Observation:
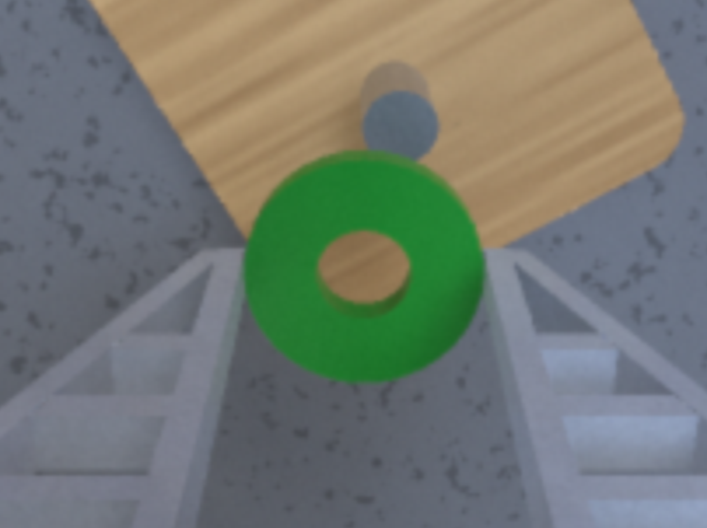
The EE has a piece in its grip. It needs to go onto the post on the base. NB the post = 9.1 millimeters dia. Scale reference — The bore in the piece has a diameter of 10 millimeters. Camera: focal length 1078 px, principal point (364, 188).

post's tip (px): (400, 128)
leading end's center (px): (364, 260)
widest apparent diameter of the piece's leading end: 232 px
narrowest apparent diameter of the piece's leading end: 215 px
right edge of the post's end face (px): (438, 124)
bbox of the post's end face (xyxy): [362, 91, 438, 164]
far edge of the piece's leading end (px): (375, 365)
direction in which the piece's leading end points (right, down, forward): [0.00, -0.31, 0.95]
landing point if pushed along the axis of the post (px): (361, 213)
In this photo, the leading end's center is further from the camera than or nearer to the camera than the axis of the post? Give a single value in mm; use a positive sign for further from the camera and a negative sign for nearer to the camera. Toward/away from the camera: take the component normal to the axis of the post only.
10.2
